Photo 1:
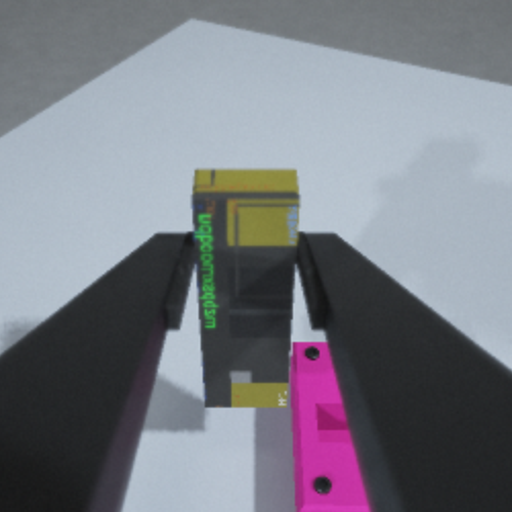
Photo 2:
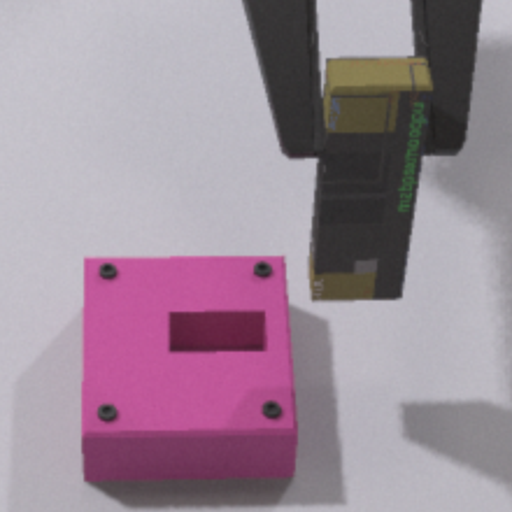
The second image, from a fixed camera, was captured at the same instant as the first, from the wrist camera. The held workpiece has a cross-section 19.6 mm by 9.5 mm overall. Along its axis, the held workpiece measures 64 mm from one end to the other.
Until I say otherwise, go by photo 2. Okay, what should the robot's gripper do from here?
Move the held workpiece 29.1 mm left and 4.5 mm closer to the camera. Then push it straight in.

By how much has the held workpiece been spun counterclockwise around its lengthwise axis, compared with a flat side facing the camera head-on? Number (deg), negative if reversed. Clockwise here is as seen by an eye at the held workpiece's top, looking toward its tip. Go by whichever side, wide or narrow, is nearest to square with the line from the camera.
11
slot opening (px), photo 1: (359, 423)
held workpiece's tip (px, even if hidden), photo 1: (245, 392)
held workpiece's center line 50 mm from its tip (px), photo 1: (245, 237)
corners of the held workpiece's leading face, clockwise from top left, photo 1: (210, 379), (281, 379), (282, 406), (208, 406)
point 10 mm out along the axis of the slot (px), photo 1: (363, 399)
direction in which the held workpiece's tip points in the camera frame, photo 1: [0.00, 0.79, 0.61]
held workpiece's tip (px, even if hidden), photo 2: (354, 286)
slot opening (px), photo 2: (217, 331)
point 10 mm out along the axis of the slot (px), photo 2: (218, 302)
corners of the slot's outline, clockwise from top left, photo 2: (168, 311), (265, 310), (268, 351), (169, 352)
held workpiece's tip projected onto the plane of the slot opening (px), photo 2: (349, 325)
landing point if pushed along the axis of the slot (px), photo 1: (245, 424)
